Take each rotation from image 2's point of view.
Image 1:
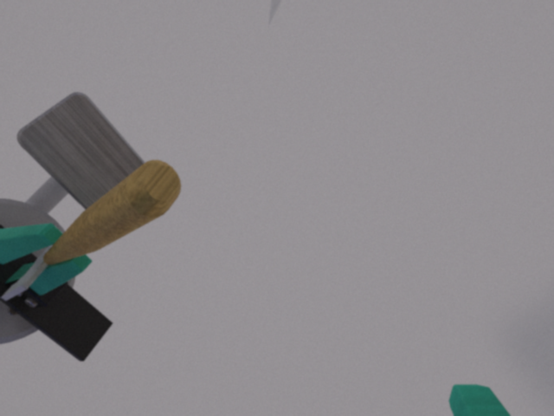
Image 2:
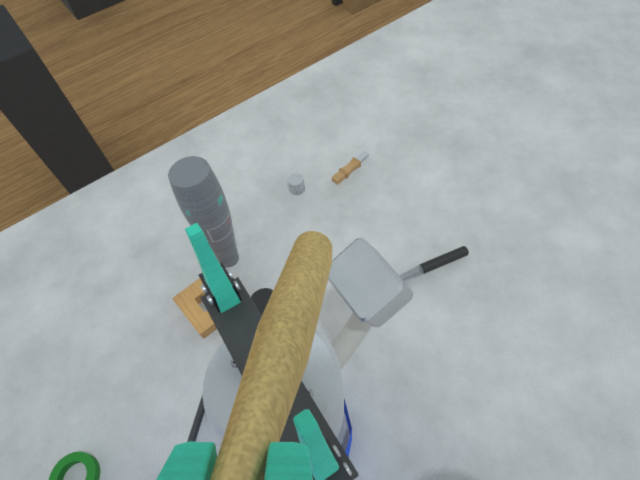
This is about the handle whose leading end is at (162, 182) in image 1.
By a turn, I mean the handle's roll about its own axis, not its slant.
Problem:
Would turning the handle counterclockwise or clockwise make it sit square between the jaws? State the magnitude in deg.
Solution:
Counterclockwise, 4°
